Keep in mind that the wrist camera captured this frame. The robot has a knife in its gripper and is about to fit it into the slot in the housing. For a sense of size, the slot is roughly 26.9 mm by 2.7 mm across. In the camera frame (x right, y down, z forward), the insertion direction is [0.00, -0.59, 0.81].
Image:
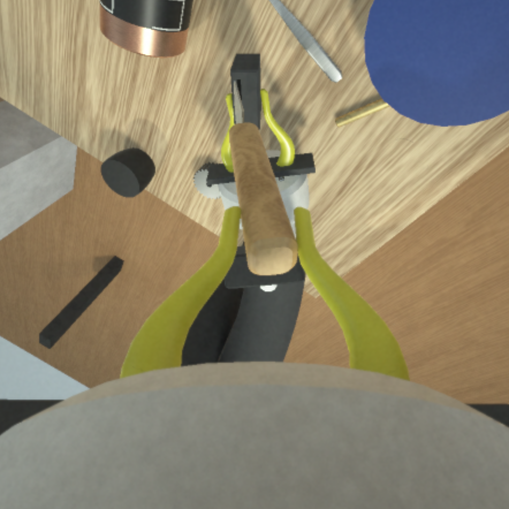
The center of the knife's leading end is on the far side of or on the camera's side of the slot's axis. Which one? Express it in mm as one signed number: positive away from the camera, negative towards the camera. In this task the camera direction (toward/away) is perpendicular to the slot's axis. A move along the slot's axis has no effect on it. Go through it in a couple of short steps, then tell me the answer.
Tip at (234, 97), slot at (239, 100)
Gap along the axis ≈ 5.5 mm
Pushed straight in, it lands at (235, 94)
Its miss has a component of 4.5 px towards the camera
Scale that way ≈ 1.5 px/mm
Offset = 4.5 / 1.5 = 3.0 mm
Answer: -3.0
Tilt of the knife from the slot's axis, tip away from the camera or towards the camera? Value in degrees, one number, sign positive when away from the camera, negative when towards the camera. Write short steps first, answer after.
Tip at (234, 97)
50 mm back along its center line: (242, 128)
If it were straight, that would be at (226, 129)
The difference has a component of 4.5 px towards the camera
At about 1.79 px/mm, that's 4.5 / 1.79 = 2.5 mm
Its back end leans asin(2.5 / 50) = 3° that way, so its tip points away from the camera
Answer: 3
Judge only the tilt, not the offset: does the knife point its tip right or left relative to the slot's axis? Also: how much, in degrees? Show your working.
Tip at (234, 97)
50 mm back along its center line: (242, 128)
If it were straight, that would be at (226, 129)
The difference has a component of 15.4 px right
At about 1.96 px/mm, that's 15.4 / 1.96 = 7.9 mm
Its back end leans asin(7.9 / 50) = 9° that way, so its tip points left
Answer: Left, 9°
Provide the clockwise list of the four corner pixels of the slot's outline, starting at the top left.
(236, 79), (240, 79), (242, 119), (239, 119)
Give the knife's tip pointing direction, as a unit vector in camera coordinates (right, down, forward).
[-0.16, -0.58, 0.80]
